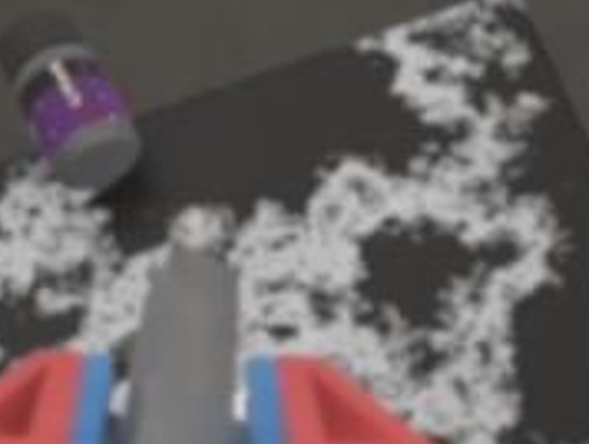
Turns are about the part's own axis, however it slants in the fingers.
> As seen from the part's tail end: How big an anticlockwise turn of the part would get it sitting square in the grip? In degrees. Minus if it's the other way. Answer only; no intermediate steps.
+26
